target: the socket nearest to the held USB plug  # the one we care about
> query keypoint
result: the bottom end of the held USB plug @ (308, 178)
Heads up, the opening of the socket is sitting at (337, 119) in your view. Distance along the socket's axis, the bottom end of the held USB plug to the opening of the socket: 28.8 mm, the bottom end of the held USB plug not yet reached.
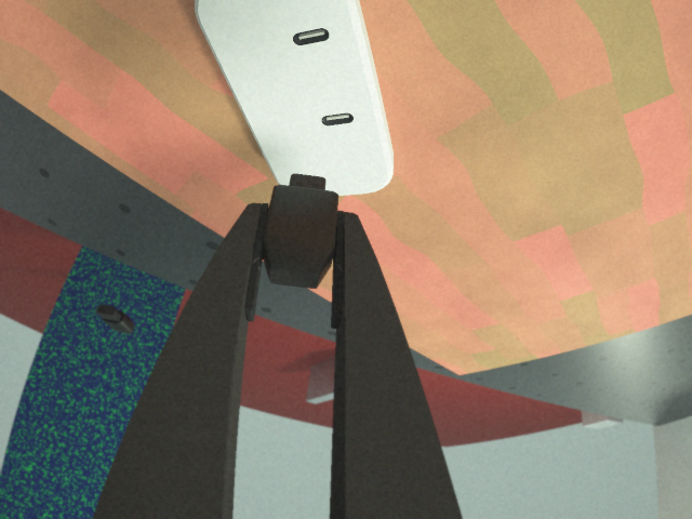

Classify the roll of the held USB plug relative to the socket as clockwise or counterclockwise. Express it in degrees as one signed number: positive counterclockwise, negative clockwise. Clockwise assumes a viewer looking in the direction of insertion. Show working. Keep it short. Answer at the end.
Across its leading end, its midline runs from (290, 176) to (326, 180)
Matched to the socket, that would run from (291, 181) to (325, 175)
So it's rolled about 22° clockwise
Answer: -22
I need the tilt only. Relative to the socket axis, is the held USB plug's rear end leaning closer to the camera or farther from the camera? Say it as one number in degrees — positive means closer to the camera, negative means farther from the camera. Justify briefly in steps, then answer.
If it were straight, the held USB plug would be seen about 46° from end-on
It's seen about 44° from end-on
Its rear end leans 46 - 44 = 2° closer to the camera, so its leading end points farther from the camera
Answer: 2
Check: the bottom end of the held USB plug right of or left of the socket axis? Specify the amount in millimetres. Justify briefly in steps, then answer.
Leading end at (308, 178), socket at (337, 119)
Gap along the axis ≈ 28.8 mm
Pushed straight in, it lands at (326, 108)
Its miss has a component of 13.2 px left
Scale that way ≈ 3.51 px/mm
Offset = 13.2 / 3.51 = 3.8 mm
Answer: 3.8 mm left
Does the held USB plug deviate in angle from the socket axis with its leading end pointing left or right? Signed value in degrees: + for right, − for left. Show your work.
Leading end at (308, 178)
20 mm back along its center line: (298, 247)
If it were straight, that would be at (291, 248)
The difference has a component of 6.5 px right
At about 5.01 px/mm, that's 6.5 / 5.01 = 1.3 mm
Its rear end leans asin(1.3 / 20) = 4° that way, so its leading end points left
Answer: -4
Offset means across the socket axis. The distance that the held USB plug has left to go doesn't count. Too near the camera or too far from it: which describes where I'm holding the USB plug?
Too near the camera.
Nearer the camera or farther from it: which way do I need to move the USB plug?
Farther from it.
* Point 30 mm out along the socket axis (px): (321, 193)
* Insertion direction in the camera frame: [0.11, -0.83, 0.55]
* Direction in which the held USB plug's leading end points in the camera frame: [0.04, -0.82, 0.57]
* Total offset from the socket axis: 4.8 mm
